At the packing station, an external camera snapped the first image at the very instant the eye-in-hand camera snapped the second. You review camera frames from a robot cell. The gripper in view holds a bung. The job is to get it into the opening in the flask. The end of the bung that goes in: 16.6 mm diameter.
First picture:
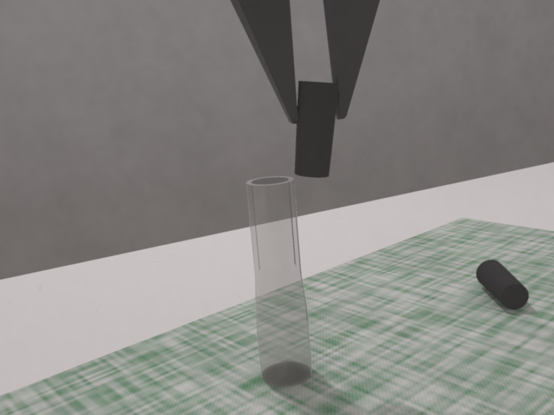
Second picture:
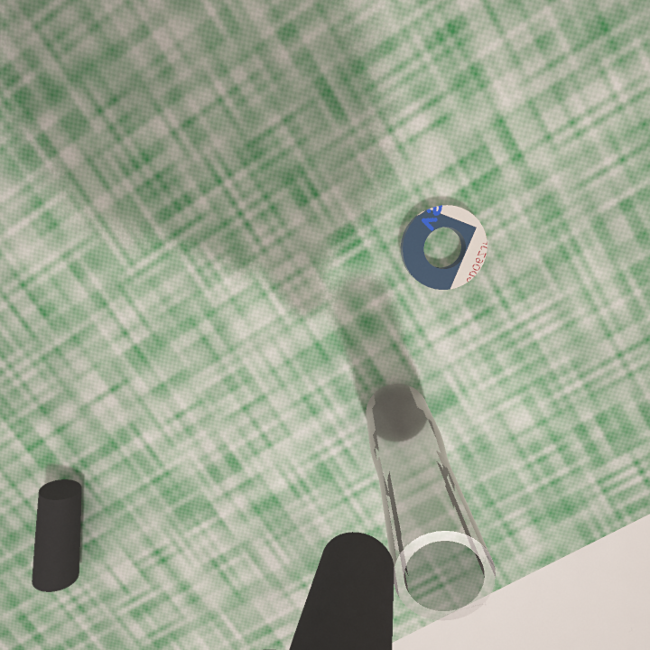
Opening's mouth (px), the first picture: (270, 180)
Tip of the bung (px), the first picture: (311, 174)
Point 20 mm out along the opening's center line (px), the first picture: (266, 136)
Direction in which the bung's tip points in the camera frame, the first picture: [-0.06, 0.97, 0.21]
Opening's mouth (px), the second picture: (444, 576)
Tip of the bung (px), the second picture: (357, 565)
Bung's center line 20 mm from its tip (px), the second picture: (343, 640)
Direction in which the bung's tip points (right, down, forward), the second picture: [0.18, -0.18, 0.97]
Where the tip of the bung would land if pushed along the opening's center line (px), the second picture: (357, 561)
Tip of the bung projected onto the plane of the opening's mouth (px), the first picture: (311, 177)
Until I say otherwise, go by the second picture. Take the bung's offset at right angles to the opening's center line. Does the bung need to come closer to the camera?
No.
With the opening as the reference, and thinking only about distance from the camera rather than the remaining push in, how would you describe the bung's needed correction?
Further from the camera
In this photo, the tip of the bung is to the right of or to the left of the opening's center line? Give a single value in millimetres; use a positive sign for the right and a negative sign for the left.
-17.8
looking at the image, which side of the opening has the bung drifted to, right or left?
left
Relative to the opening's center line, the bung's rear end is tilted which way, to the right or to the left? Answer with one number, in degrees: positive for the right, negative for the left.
-8
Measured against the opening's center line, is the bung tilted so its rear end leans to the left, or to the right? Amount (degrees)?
Left, 8°
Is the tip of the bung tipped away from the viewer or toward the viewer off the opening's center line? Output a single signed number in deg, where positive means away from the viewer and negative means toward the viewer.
+2
